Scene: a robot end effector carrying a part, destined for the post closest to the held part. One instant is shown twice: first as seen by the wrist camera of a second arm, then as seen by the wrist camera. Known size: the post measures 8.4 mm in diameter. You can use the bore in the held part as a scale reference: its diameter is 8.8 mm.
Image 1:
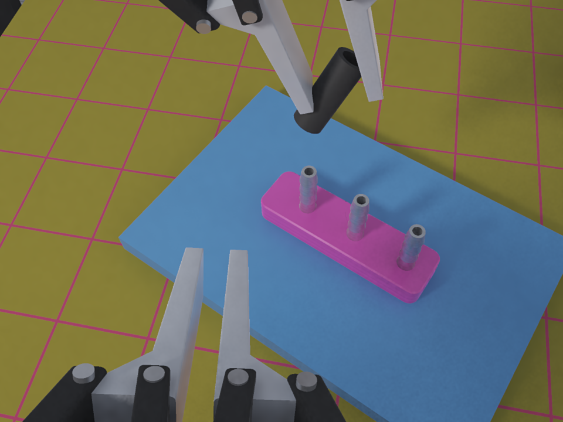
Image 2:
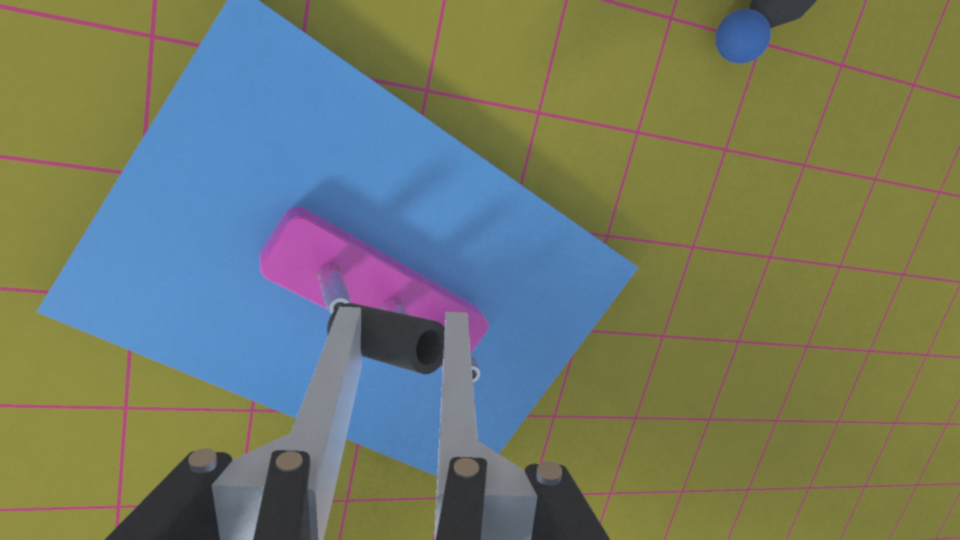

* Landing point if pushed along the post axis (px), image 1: (306, 160)
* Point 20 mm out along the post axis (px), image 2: (349, 337)
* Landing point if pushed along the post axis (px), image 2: (335, 289)
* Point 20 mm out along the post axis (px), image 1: (310, 142)
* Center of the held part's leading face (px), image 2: (346, 326)
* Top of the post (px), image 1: (309, 171)
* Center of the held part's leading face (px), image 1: (307, 122)

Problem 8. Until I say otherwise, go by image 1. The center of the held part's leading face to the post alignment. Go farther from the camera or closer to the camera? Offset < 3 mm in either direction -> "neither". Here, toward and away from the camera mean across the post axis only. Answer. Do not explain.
Closer

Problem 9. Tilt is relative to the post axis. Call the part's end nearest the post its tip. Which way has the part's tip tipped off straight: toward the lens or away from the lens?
Toward the lens, by 14°.
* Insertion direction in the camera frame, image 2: [-0.31, -0.37, 0.88]
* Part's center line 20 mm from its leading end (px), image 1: (333, 85)

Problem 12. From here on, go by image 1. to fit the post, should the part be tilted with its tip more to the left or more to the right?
right
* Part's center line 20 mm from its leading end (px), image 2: (393, 338)
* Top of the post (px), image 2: (340, 308)
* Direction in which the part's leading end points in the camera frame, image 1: [-0.48, 0.62, 0.63]

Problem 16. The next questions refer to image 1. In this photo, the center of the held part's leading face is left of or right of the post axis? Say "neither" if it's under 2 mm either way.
neither

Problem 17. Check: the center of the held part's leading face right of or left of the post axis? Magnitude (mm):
1.5 mm left

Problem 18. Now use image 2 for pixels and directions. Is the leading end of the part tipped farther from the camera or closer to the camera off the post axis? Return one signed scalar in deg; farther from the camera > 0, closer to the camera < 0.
5
